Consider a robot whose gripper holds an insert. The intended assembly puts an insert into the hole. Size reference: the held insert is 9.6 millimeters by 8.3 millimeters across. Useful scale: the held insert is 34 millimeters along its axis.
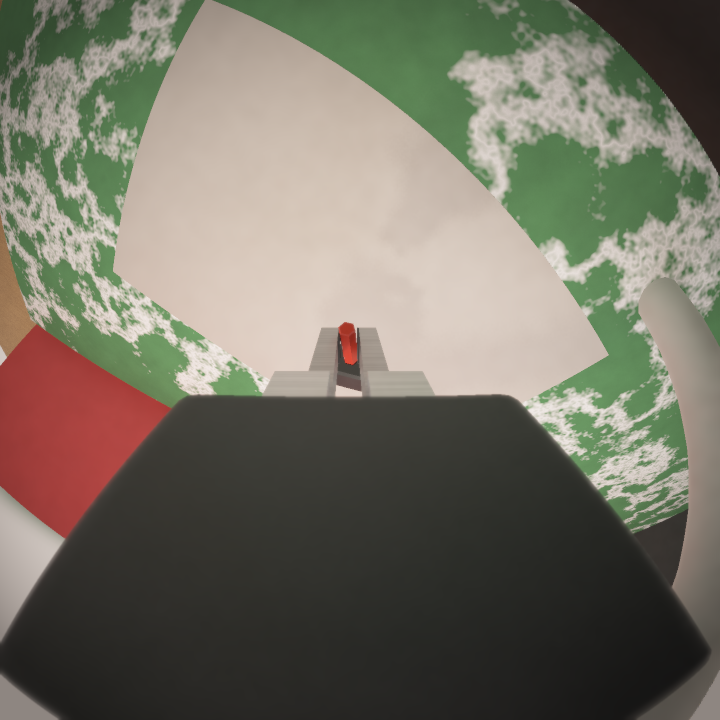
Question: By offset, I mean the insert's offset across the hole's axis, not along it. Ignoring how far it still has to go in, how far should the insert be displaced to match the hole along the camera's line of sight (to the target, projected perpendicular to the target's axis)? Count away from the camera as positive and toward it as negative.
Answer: +13.8 mm
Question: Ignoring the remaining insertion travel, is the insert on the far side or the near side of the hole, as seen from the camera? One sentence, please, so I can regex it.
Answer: It is on the near side.
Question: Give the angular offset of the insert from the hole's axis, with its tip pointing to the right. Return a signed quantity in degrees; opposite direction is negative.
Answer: 5
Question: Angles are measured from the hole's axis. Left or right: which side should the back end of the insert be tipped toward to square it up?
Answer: Right
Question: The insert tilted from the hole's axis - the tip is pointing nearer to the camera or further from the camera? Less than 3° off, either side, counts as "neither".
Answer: further
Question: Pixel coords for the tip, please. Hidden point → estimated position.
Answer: (351, 358)
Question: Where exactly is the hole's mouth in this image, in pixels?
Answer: (351, 358)
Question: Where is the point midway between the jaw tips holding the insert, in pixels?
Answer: (348, 339)
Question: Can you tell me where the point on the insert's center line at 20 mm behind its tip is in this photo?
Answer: (348, 342)
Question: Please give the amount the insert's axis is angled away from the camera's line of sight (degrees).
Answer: 28
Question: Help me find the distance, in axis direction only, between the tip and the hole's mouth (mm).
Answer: 21.4
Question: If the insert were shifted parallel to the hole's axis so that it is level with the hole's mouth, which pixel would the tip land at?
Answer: (350, 376)
